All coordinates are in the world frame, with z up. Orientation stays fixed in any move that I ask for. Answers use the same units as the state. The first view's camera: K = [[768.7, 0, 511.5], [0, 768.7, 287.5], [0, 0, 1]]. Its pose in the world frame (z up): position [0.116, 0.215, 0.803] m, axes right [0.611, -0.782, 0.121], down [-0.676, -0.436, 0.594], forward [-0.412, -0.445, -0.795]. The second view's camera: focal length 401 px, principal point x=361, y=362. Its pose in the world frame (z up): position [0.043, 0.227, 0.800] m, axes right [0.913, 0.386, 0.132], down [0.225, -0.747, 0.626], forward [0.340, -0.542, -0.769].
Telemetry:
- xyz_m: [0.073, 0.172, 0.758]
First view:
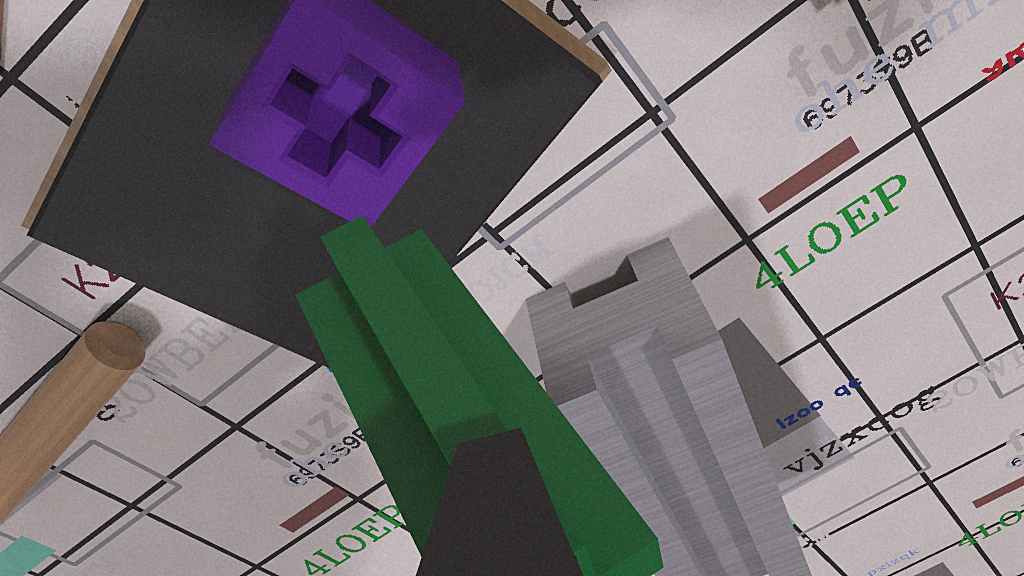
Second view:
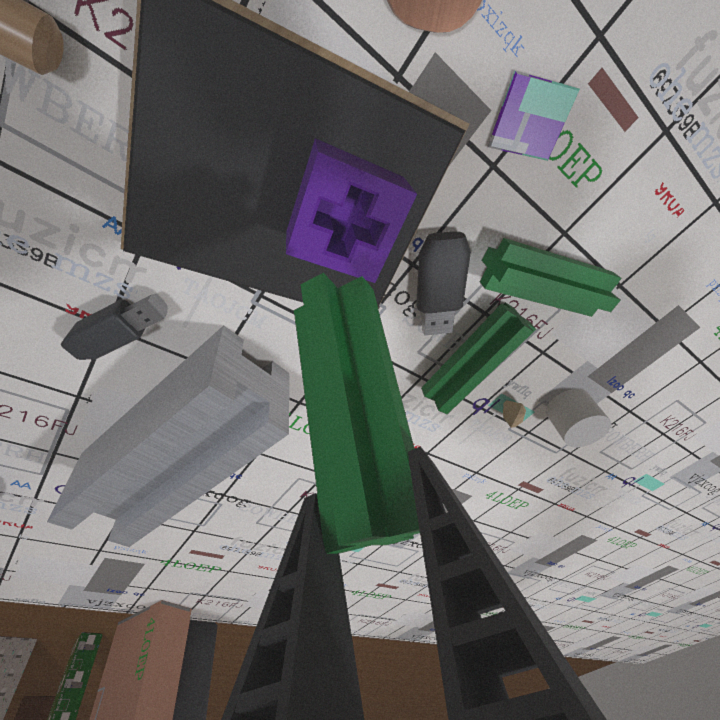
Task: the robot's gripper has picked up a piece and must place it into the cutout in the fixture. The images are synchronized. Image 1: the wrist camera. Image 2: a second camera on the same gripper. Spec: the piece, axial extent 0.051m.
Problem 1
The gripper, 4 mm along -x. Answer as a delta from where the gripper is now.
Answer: [-0.004, 0.000, 0.000]
